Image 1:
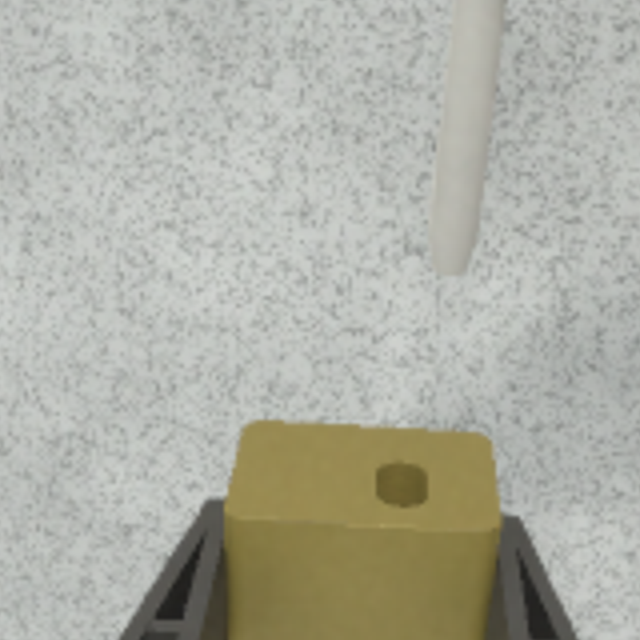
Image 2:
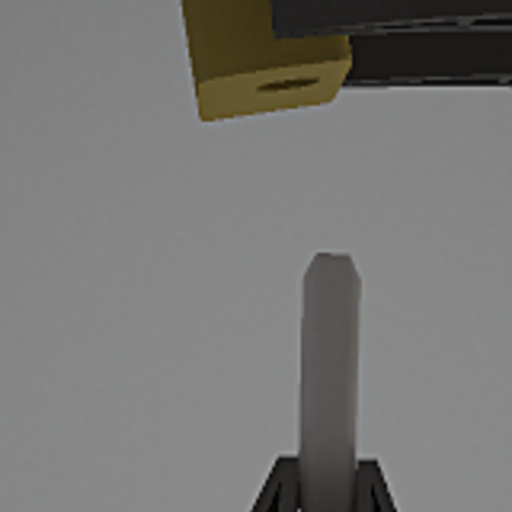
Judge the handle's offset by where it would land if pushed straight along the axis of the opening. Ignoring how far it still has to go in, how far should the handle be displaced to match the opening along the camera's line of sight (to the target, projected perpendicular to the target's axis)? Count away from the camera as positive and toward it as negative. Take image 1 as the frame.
+2.3 mm
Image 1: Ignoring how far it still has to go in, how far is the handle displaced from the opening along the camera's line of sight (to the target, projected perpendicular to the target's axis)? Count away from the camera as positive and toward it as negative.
-2.3 mm
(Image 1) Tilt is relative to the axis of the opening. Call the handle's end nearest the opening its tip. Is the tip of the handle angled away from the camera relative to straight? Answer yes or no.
no
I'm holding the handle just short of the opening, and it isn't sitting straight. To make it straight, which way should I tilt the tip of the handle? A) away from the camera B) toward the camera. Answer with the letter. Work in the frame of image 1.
A
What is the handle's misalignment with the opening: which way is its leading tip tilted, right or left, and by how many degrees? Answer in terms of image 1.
Left, 2 degrees
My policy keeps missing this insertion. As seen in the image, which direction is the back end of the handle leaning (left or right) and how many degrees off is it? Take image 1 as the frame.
Right, 2 degrees
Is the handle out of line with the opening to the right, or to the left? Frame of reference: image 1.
right
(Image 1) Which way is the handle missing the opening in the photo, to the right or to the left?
It's missing it to the right.
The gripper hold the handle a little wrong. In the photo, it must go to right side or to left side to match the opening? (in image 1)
Left side
